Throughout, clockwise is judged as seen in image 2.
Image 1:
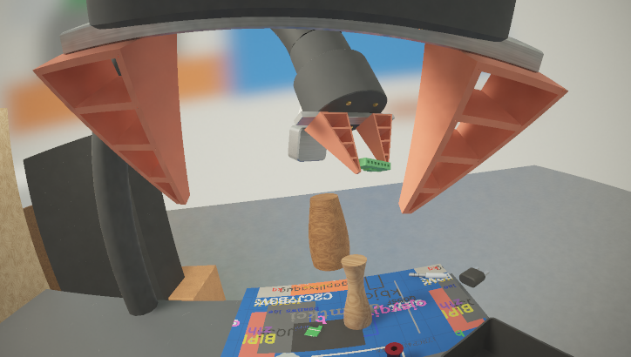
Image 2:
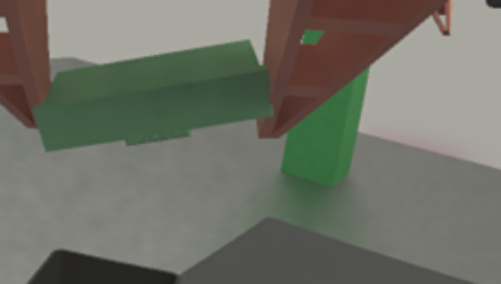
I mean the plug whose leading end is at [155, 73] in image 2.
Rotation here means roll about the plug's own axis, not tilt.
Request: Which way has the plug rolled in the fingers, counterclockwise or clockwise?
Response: counterclockwise
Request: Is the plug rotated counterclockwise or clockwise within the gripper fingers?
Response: counterclockwise
